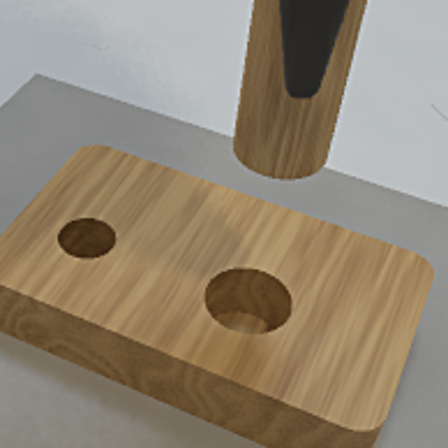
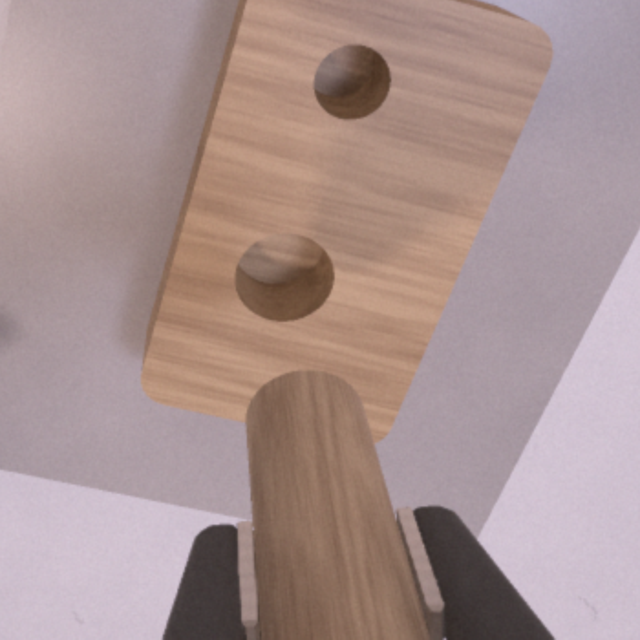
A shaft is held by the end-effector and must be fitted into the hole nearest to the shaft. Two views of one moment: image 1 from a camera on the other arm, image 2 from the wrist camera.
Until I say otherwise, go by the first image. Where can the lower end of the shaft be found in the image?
(280, 148)

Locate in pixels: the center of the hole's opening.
(248, 299)

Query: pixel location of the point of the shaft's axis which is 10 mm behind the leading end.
(289, 103)

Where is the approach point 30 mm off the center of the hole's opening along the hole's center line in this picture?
(268, 197)

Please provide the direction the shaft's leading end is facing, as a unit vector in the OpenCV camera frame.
[-0.04, 0.70, 0.72]

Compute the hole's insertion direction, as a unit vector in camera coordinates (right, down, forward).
[-0.04, 0.69, 0.72]

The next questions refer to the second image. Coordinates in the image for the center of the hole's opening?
(284, 278)

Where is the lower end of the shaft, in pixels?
(305, 419)

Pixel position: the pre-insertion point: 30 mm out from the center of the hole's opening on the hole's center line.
(301, 368)

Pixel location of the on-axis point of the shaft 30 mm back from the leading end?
(335, 591)

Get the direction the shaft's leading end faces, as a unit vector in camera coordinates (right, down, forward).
[-0.01, -0.39, 0.92]

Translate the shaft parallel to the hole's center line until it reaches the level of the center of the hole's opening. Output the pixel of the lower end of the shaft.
(280, 279)

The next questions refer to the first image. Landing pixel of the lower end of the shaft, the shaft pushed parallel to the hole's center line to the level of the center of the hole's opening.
(249, 302)

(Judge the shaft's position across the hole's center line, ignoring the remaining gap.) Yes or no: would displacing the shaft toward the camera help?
No

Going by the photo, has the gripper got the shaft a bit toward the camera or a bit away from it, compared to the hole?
A bit toward the camera, 0.8 mm.
